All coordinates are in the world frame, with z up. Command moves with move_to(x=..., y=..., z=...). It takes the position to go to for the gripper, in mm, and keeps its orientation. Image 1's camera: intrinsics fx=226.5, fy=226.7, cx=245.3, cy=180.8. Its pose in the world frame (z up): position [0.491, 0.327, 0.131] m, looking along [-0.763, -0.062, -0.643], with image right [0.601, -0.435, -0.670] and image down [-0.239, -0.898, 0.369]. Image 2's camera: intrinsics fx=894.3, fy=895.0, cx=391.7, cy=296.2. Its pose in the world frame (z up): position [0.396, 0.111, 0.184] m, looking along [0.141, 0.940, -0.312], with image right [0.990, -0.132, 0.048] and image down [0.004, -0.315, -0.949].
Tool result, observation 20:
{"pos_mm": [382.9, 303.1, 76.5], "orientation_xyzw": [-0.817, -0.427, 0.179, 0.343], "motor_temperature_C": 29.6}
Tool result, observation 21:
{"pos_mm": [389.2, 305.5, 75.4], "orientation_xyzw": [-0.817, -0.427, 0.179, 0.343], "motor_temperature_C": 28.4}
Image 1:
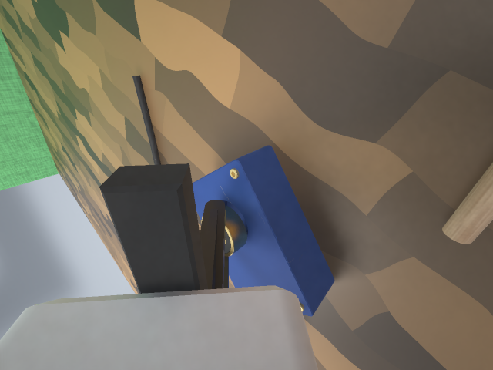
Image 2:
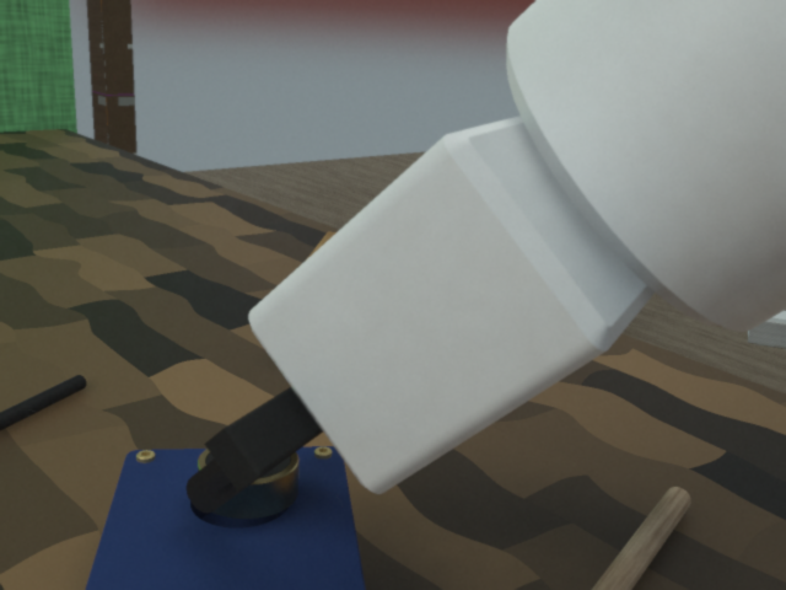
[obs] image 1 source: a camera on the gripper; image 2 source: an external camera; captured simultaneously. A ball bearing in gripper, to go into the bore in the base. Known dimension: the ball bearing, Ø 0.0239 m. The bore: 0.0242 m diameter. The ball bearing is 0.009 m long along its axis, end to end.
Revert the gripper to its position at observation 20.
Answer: move_to(x=382.9, y=303.1, z=76.5)
